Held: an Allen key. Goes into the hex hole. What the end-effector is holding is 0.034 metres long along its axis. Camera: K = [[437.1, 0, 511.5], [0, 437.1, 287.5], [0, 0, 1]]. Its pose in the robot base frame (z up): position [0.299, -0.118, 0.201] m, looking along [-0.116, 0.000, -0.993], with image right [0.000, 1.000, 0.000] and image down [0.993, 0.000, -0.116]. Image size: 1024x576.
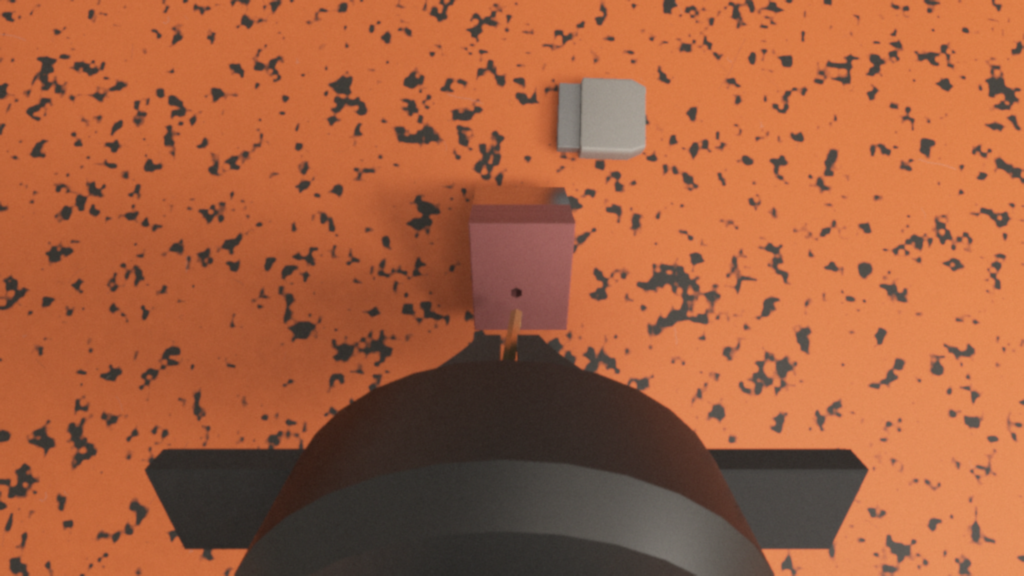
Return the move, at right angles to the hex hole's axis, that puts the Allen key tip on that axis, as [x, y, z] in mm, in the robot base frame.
[-0.7, 0.1, 0.6]

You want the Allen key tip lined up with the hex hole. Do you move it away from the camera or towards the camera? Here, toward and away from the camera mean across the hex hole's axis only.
towards

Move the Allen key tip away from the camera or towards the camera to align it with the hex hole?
towards

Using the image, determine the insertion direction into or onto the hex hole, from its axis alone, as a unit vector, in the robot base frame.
[-0.62, 0.00, -0.78]

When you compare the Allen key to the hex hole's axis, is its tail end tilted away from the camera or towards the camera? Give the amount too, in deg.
0.1 deg away

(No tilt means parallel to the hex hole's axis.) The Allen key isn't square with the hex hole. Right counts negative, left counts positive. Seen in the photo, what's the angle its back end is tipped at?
5.9°

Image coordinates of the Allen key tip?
(516, 313)

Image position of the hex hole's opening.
(516, 292)

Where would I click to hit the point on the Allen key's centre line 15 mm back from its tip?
(512, 340)

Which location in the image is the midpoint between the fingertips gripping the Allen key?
(508, 343)

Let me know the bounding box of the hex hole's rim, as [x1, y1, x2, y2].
[510, 287, 521, 297]

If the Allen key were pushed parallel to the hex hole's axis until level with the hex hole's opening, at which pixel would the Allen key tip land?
(516, 294)

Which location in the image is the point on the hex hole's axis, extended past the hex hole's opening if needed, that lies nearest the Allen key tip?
(516, 311)
